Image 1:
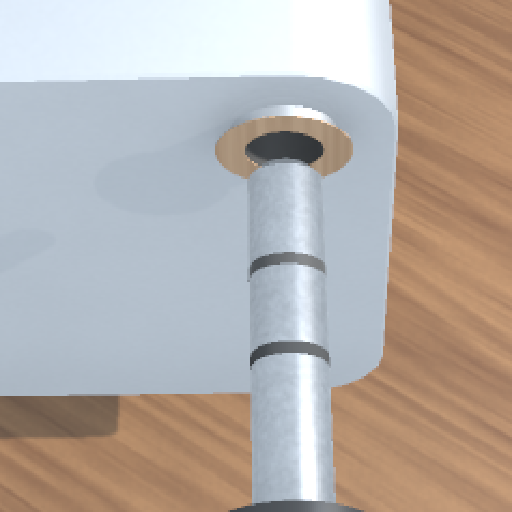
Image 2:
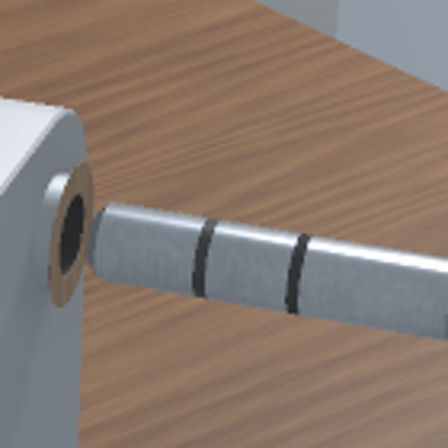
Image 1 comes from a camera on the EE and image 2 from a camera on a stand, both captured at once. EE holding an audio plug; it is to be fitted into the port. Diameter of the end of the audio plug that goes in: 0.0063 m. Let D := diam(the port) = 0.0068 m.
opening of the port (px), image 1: (284, 150)
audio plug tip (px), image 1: (284, 171)
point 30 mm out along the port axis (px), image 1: (293, 503)
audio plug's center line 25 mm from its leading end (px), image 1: (292, 463)
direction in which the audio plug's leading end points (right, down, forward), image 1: [0.00, -0.77, 0.64]
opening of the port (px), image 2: (71, 234)
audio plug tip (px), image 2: (94, 239)
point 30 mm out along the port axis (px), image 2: (441, 298)
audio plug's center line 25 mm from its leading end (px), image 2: (402, 291)
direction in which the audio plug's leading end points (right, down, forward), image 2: [-0.94, -0.16, 0.30]
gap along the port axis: 2.0 mm
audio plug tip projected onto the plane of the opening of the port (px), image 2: (71, 235)
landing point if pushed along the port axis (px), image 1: (284, 150)
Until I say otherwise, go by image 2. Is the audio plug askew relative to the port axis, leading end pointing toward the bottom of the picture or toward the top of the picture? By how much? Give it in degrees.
0 degrees
